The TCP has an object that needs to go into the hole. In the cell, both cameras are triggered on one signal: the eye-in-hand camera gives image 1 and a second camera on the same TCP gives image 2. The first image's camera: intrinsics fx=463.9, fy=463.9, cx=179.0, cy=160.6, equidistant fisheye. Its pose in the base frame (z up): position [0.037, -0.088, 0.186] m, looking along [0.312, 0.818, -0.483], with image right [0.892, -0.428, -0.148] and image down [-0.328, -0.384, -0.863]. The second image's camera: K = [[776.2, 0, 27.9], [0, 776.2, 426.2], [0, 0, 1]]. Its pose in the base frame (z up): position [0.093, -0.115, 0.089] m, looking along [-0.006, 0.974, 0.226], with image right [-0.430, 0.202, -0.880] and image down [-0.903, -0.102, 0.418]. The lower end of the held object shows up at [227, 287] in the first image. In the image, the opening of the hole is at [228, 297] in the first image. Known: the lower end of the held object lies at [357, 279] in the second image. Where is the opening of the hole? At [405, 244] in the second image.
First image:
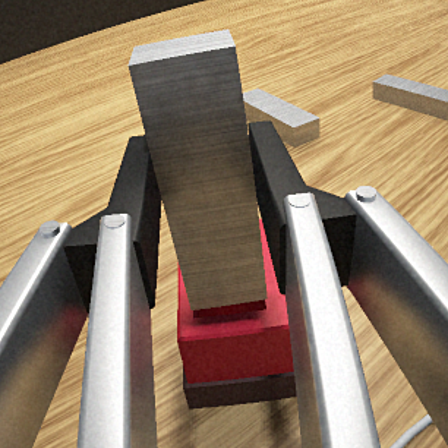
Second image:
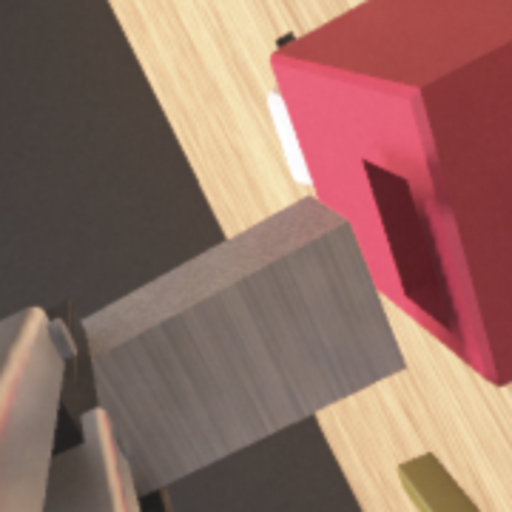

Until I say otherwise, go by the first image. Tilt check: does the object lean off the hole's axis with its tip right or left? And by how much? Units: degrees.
2 degrees right
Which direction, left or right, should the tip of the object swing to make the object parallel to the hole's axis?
Left
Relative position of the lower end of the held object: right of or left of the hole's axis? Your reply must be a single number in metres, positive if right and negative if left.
0.000
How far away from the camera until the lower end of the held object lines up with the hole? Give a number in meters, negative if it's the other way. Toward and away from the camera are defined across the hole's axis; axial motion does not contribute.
0.005
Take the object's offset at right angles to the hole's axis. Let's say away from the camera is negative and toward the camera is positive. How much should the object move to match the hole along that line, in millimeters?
-5 mm
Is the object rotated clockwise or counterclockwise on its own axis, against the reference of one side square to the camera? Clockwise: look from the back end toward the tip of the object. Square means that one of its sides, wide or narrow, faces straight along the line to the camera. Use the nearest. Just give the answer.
Clockwise
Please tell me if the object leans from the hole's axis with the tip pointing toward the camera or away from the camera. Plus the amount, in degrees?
1 degree away
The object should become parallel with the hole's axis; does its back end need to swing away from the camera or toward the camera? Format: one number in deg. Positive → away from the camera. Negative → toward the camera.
1
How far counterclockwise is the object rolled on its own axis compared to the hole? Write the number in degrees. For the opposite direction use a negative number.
0
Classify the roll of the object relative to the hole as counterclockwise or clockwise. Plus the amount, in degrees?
0 degrees
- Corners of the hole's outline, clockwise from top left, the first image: [192, 284], [260, 276], [266, 309], [193, 318]
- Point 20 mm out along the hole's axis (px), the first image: [223, 260]
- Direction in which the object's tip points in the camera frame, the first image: [0.19, 0.85, 0.49]
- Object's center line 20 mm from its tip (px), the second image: [247, 336]
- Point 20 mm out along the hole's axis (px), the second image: [293, 297]
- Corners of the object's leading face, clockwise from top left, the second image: [309, 194], [349, 220], [407, 367], [364, 327]
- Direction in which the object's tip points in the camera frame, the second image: [0.86, -0.45, -0.23]
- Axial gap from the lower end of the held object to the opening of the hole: 0.010 m
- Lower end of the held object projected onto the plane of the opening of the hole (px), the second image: [417, 251]
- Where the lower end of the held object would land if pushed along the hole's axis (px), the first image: [229, 305]
